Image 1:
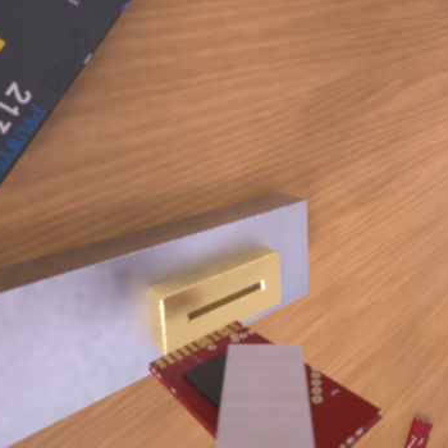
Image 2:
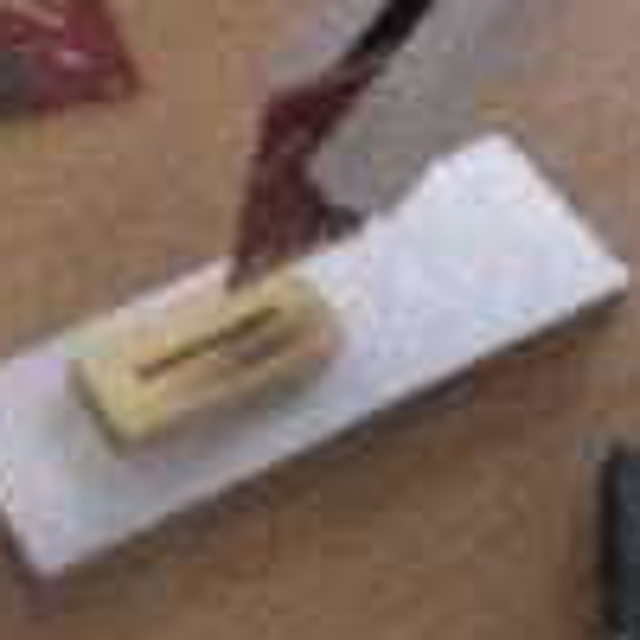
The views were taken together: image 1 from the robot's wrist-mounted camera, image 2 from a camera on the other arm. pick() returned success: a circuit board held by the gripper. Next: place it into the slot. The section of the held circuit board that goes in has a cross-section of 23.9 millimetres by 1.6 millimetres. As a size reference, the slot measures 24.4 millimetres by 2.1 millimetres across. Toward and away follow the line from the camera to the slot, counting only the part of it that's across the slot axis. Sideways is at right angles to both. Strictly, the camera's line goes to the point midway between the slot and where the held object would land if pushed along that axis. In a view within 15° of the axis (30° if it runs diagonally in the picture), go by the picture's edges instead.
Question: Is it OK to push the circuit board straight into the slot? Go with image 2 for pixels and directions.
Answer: No. Move the circuit board 10.2 mm left and 11.5 mm to the near side. Then slide it straight in.
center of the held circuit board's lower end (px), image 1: (195, 343)
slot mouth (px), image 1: (228, 300)
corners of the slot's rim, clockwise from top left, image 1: (189, 314), (262, 281), (262, 288), (189, 321)
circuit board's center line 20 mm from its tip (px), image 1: (247, 383)
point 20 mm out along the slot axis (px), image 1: (277, 331)
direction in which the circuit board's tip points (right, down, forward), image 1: [-0.65, -0.04, 0.76]
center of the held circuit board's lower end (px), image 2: (295, 259)
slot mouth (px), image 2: (208, 340)
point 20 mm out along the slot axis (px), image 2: (221, 258)
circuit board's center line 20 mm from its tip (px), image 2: (317, 178)
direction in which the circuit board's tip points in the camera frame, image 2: [-0.06, 0.57, 0.82]
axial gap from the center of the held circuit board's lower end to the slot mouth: 8.0 mm
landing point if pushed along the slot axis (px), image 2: (288, 291)
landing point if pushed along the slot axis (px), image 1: (178, 328)
